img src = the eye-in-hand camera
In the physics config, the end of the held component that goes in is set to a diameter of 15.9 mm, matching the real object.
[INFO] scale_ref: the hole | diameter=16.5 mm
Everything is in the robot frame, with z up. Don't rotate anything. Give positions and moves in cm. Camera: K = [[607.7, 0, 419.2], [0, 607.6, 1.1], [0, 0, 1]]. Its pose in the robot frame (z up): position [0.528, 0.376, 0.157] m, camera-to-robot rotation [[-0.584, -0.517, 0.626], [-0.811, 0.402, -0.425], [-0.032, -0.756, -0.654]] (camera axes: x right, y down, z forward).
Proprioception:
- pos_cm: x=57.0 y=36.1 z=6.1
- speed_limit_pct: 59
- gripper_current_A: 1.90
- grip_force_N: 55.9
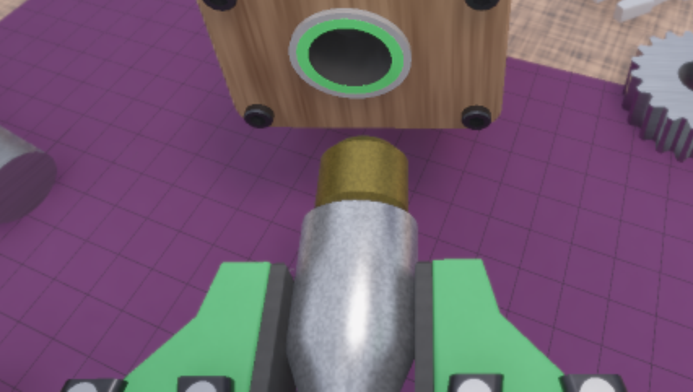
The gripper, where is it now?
x=57.0 y=36.1 z=6.1
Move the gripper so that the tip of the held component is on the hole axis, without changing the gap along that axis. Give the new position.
x=57.3 y=36.4 z=6.8
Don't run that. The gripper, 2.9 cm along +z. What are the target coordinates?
x=57.0 y=36.1 z=9.0
